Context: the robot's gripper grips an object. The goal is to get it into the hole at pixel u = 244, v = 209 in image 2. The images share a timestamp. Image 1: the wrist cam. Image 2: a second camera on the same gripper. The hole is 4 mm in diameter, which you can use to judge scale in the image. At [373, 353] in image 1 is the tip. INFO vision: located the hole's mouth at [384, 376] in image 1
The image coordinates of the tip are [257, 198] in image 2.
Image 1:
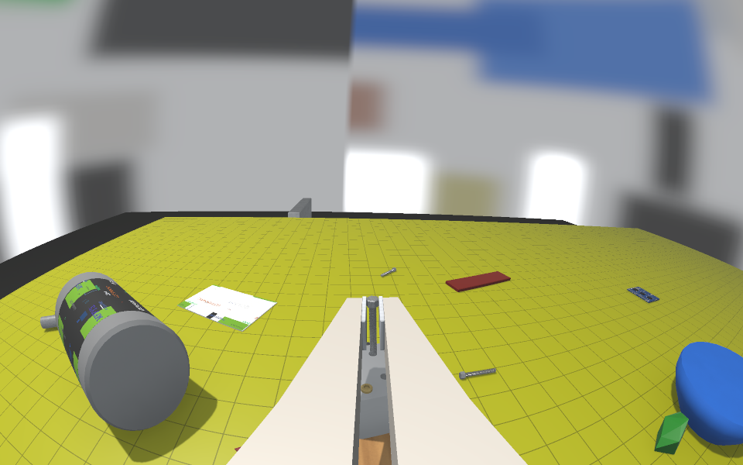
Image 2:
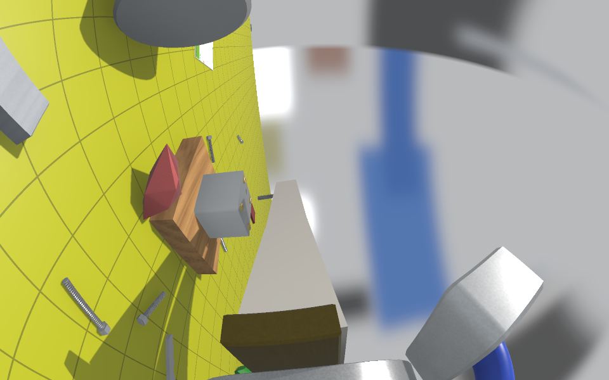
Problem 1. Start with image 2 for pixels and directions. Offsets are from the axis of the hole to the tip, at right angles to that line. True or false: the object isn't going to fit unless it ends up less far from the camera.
True
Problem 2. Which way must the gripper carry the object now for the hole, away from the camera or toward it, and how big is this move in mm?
Toward the camera, 1 mm.
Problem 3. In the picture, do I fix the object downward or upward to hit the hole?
Fix it downward in the picture.
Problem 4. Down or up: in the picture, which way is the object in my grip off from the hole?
up
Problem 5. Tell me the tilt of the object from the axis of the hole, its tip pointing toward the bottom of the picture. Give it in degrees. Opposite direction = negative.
+3
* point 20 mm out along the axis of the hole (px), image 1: [388, 340]
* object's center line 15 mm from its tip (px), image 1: [372, 323]
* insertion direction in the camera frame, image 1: [-0.04, 0.97, 0.26]
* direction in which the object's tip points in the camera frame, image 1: [0.01, 0.97, 0.24]
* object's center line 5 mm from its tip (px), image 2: [265, 197]
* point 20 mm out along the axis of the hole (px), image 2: [274, 207]
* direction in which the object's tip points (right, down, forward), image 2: [-0.99, 0.14, -0.03]
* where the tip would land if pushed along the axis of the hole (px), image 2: [244, 199]
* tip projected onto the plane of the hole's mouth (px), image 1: [372, 369]
